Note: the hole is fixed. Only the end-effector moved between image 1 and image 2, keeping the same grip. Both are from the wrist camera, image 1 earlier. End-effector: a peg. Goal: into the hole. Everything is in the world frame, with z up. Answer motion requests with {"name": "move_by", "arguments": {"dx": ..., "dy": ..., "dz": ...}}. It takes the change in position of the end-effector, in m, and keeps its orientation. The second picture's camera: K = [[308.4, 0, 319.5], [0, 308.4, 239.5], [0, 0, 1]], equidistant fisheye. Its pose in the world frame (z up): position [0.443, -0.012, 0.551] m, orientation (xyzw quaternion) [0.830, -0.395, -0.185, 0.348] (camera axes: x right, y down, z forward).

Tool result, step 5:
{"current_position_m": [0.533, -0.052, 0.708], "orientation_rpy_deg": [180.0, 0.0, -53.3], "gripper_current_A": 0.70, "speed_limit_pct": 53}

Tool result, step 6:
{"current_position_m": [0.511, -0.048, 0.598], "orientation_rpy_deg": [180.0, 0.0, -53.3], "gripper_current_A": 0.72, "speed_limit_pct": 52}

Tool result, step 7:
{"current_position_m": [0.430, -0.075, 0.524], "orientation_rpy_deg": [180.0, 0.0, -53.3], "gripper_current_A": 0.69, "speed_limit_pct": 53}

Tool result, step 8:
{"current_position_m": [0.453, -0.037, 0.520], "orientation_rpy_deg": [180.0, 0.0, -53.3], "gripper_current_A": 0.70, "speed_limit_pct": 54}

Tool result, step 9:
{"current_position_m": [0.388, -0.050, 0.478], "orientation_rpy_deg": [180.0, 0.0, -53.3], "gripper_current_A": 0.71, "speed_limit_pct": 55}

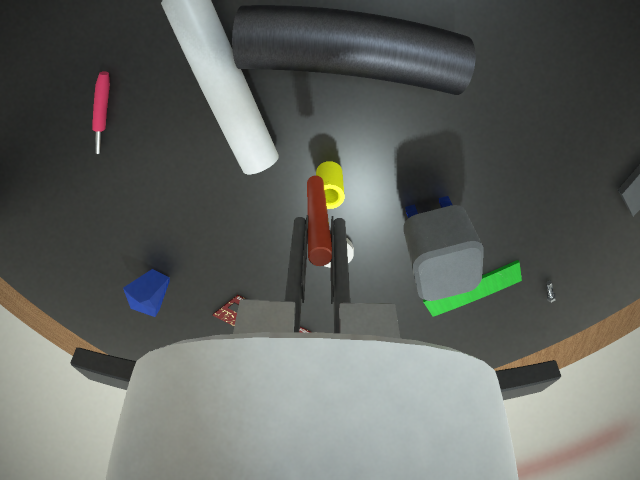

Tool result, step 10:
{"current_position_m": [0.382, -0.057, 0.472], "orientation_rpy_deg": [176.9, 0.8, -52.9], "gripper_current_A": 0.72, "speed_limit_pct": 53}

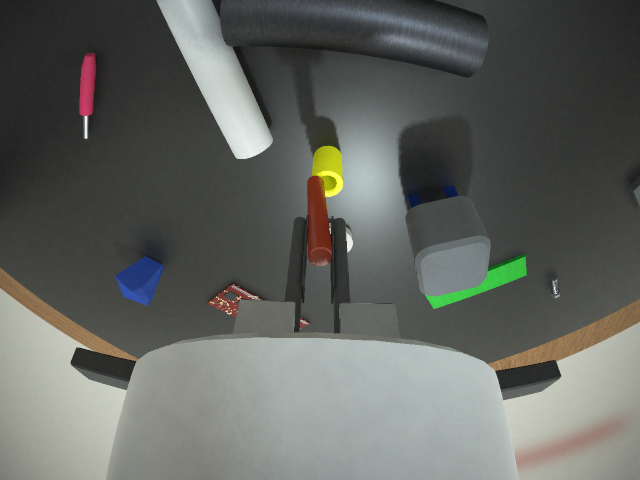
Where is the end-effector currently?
[0.382, -0.057, 0.472]
